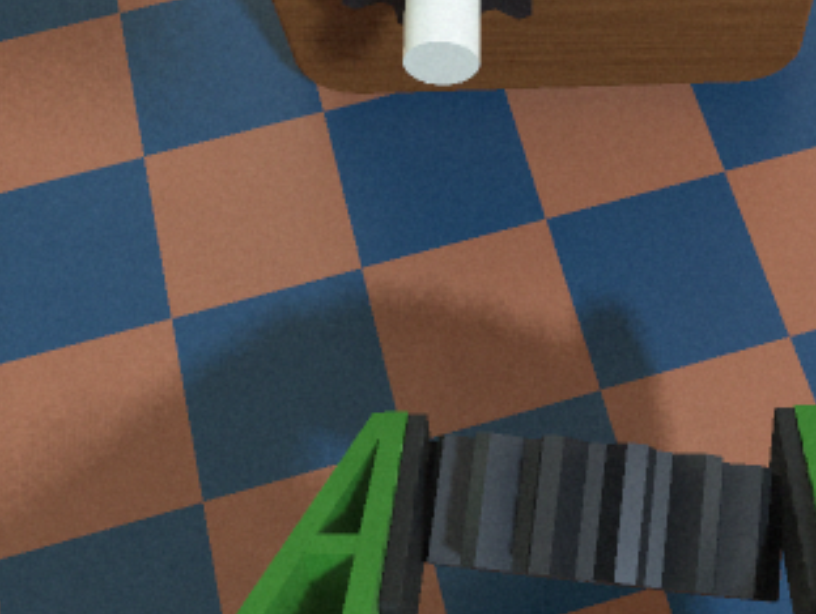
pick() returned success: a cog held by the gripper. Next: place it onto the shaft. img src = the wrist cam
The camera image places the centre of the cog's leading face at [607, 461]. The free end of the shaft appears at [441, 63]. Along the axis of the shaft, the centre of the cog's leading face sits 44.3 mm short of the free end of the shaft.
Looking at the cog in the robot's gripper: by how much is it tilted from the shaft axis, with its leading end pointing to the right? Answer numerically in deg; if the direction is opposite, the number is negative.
7
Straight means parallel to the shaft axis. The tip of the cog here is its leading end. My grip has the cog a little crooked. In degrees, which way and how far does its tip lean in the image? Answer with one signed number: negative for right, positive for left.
-7°
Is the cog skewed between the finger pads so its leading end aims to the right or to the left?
right
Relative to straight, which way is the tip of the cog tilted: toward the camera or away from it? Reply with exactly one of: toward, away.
toward
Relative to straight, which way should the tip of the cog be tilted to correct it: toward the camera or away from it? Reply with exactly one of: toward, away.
away
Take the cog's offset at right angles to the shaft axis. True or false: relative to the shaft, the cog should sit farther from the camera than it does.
False
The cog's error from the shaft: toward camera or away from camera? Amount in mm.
Away from camera, 17 mm.
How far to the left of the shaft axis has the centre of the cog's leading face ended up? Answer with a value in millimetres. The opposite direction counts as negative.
-19
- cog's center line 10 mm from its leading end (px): [598, 548]
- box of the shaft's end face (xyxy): [403, 41, 479, 84]
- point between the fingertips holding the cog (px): [600, 442]
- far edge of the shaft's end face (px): [443, 84]
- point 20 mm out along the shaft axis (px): [438, 212]
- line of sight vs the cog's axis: 84°
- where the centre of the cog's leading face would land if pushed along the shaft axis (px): [594, 135]
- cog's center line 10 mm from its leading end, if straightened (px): [610, 546]
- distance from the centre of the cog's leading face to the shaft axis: 25 mm
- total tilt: 13°
